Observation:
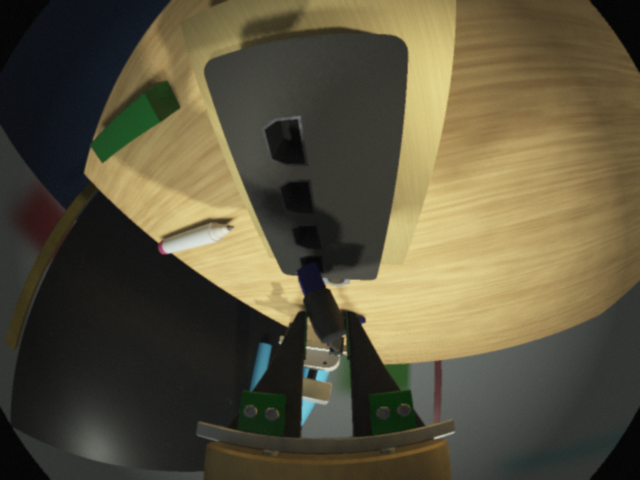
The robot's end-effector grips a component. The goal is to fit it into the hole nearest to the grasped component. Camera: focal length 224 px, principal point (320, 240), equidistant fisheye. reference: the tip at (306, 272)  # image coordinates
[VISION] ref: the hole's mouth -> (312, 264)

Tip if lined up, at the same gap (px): (311, 270)
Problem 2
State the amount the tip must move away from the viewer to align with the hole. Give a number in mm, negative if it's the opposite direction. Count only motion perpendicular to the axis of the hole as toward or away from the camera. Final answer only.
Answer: -3.8
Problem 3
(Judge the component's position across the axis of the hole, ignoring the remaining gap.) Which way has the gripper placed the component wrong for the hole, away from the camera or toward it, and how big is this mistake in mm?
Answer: Away from the camera, 3.8 mm.
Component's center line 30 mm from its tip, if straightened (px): (296, 325)
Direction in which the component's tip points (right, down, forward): [-0.37, -0.70, 0.61]
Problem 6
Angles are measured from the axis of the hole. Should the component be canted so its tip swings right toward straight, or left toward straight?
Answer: Right
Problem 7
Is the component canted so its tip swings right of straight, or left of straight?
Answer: Left
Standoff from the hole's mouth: 3.7 mm
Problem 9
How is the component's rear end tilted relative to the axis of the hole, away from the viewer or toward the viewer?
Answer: Toward
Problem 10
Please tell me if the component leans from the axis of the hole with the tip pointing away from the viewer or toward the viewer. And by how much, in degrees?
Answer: Away, 8°
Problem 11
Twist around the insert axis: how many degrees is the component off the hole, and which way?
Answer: 6°, clockwise
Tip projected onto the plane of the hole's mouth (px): (307, 267)
